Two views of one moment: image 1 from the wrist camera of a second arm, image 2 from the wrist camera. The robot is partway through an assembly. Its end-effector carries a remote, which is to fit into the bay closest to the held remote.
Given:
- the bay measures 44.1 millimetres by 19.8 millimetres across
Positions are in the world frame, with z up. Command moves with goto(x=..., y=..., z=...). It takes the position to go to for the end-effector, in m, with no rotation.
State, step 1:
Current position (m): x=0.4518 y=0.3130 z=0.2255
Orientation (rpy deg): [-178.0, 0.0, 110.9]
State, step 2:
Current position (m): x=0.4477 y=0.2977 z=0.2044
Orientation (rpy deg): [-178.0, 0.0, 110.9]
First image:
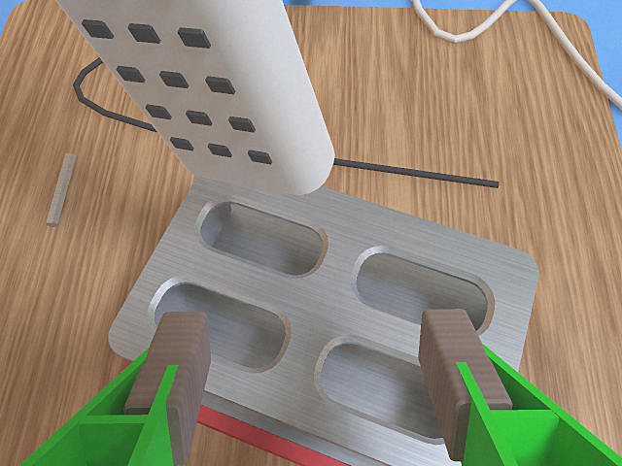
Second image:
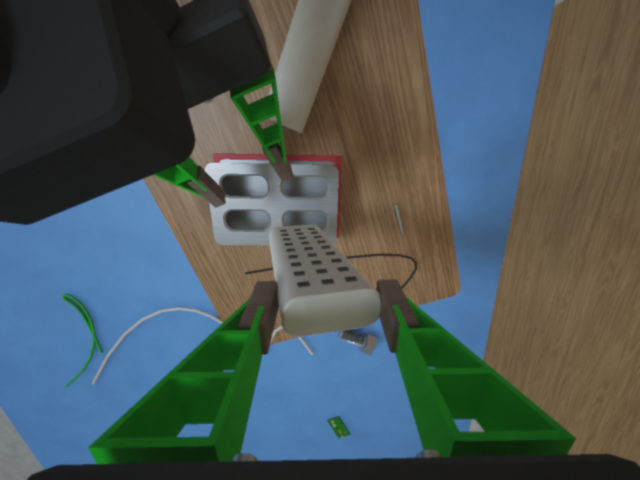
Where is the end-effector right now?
x=0.4477 y=0.2977 z=0.2044

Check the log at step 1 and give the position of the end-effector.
x=0.4518 y=0.3130 z=0.2255
